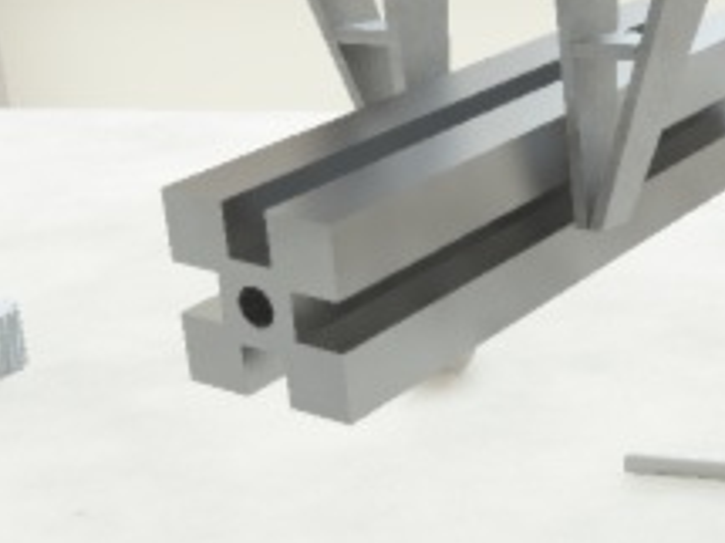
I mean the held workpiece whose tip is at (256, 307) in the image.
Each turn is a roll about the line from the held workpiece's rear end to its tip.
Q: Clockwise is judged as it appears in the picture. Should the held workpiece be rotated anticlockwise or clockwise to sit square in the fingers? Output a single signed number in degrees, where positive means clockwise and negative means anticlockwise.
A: -5

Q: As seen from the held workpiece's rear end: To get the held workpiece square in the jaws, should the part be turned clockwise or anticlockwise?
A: Clockwise

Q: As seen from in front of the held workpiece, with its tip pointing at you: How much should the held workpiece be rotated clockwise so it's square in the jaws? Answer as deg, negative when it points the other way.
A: -5
